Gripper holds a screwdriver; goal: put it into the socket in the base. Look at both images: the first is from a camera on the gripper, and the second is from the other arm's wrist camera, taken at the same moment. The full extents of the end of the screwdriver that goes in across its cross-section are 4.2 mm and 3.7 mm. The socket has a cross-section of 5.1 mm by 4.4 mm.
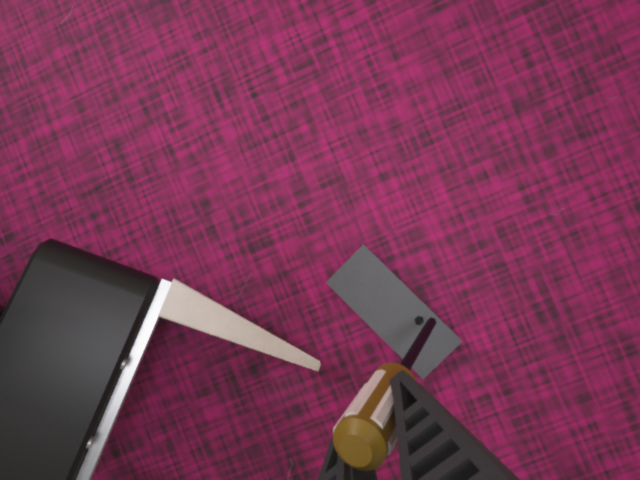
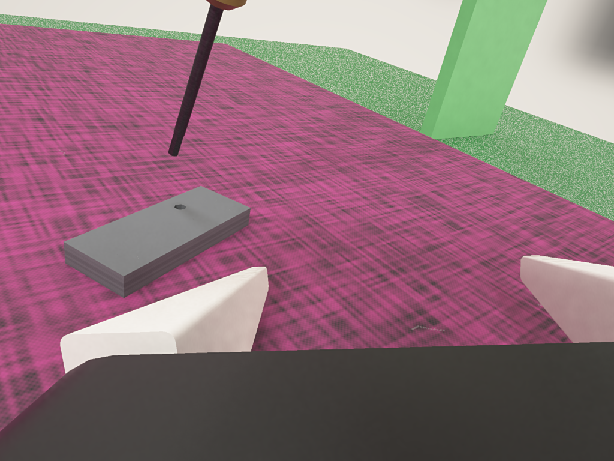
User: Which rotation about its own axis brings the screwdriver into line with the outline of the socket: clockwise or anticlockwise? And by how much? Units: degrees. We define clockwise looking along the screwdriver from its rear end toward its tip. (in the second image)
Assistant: Hard to tell from this view: somewhere between 17° clockwise and 11° anticlockwise. I'd look again from closer, or from another side.

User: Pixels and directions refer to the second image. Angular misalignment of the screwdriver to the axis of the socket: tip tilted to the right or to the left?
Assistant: left

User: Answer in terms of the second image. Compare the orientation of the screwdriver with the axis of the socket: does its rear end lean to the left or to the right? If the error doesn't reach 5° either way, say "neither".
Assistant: right

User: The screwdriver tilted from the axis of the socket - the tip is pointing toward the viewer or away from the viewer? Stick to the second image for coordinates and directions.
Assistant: away

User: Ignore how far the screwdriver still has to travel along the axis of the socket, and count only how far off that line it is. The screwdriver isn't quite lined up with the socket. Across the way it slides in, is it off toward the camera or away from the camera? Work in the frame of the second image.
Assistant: away

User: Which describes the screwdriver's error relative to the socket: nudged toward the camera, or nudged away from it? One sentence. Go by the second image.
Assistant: It's nudged away from the camera.

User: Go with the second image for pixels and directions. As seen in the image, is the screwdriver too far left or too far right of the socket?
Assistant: Too far left
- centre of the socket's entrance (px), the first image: (419, 320)
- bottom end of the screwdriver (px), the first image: (432, 321)
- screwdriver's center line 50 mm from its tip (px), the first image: (405, 366)
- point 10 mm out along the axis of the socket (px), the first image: (421, 324)
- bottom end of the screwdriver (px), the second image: (173, 153)
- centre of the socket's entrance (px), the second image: (180, 207)
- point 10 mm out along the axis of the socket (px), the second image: (181, 184)
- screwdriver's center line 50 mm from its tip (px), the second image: (208, 35)
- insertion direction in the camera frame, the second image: [-0.19, 0.85, 0.49]
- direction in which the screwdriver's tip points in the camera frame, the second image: [-0.42, 0.63, 0.65]
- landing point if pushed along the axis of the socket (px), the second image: (170, 202)
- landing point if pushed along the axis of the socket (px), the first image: (426, 313)

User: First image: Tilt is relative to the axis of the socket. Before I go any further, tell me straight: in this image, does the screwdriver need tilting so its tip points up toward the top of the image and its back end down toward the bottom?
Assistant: No

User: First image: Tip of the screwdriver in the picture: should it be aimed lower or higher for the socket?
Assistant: lower
